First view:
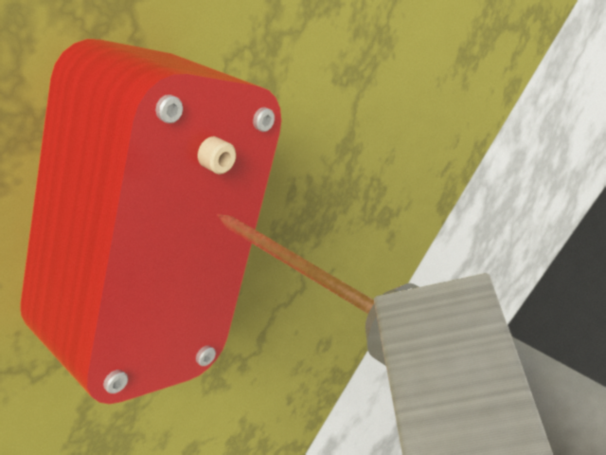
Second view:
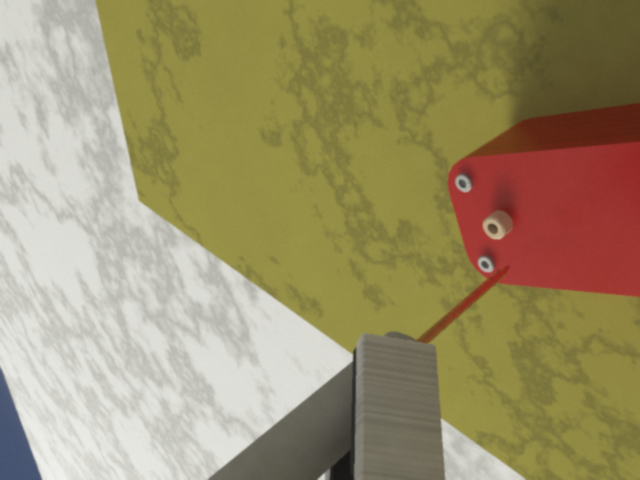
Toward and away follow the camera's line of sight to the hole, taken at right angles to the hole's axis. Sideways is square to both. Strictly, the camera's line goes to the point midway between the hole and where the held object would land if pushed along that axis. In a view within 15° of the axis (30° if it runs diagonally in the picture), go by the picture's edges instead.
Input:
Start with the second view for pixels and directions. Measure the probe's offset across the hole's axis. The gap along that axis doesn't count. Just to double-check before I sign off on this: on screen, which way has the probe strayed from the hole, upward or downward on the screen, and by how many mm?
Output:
Downward, 8.0 mm
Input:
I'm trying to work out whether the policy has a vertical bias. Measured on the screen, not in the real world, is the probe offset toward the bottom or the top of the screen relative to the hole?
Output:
Bottom
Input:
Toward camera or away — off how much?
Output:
2.9 mm toward the camera.
